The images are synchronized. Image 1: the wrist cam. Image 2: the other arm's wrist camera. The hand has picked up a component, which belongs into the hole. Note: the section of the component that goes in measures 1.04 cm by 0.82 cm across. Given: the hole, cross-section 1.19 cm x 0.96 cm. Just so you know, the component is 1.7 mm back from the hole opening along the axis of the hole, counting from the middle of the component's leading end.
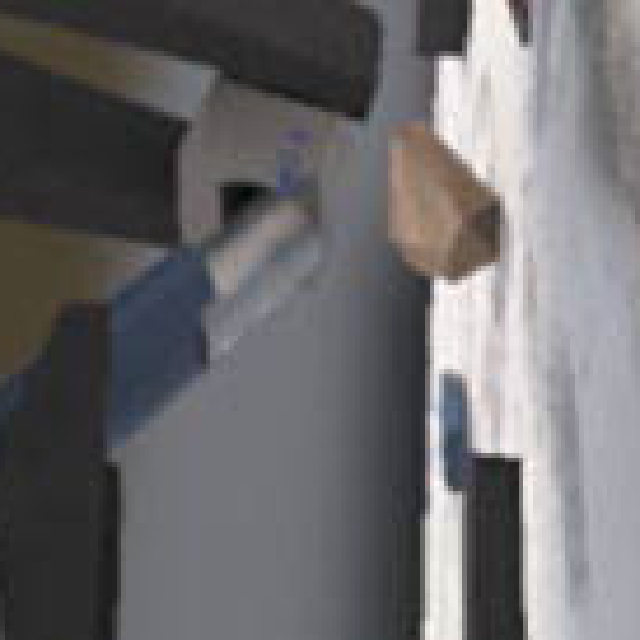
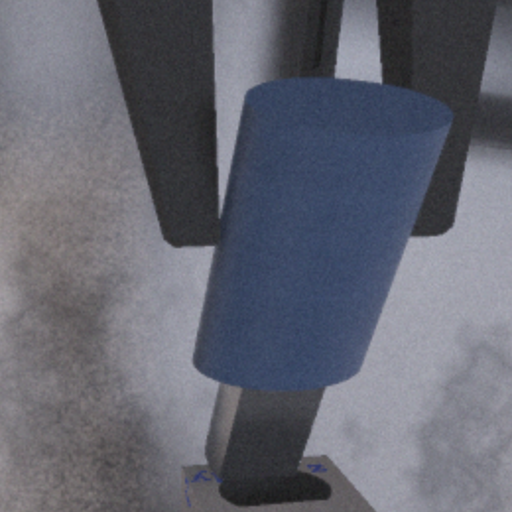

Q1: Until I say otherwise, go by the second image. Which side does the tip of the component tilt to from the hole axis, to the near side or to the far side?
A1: far side
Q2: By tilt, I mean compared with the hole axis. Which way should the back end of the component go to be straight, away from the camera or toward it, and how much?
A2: Away from the camera, 28 degrees.
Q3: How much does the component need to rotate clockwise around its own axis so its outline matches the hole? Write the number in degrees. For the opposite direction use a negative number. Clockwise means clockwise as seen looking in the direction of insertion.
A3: 0
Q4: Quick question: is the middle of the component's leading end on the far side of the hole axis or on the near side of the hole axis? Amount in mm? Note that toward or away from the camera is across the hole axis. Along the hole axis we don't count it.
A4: 4.6 mm to the far side
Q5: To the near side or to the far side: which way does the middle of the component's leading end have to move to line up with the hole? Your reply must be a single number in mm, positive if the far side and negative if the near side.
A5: -4.6
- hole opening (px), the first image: (249, 221)
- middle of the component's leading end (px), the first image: (288, 229)
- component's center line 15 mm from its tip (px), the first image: (194, 308)
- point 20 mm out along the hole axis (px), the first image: (201, 354)
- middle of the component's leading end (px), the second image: (251, 457)
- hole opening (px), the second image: (275, 489)
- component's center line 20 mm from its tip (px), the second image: (290, 322)
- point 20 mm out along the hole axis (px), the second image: (280, 301)
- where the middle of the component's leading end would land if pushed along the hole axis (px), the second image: (251, 472)
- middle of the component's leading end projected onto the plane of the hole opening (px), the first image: (291, 219)
